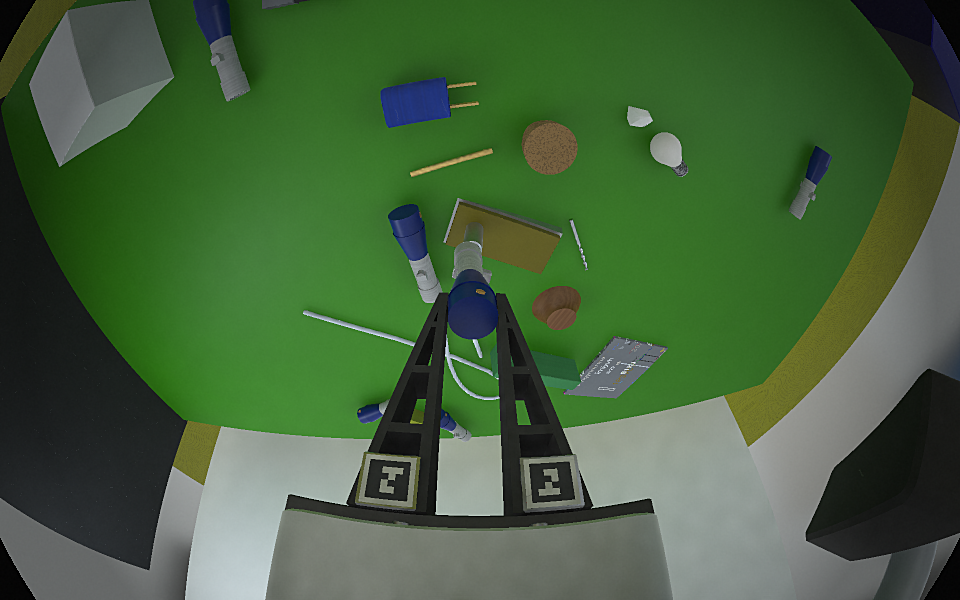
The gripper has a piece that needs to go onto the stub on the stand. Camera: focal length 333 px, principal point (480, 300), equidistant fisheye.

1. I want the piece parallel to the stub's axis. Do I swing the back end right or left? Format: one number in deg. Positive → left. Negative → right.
5
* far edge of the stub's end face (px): (471, 257)
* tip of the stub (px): (472, 250)
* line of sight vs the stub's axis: 32°

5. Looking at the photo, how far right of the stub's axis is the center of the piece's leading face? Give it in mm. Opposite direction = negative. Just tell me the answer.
-3

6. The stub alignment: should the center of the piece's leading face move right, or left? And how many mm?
right, 3 mm

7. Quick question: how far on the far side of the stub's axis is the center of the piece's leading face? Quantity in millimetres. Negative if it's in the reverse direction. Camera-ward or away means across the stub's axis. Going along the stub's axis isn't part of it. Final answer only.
2

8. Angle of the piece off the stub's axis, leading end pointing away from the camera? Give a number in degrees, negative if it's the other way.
12
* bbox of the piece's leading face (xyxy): [454, 241, 481, 266]
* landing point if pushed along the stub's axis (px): (467, 252)
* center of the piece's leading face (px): (467, 254)
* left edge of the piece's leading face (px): (454, 252)
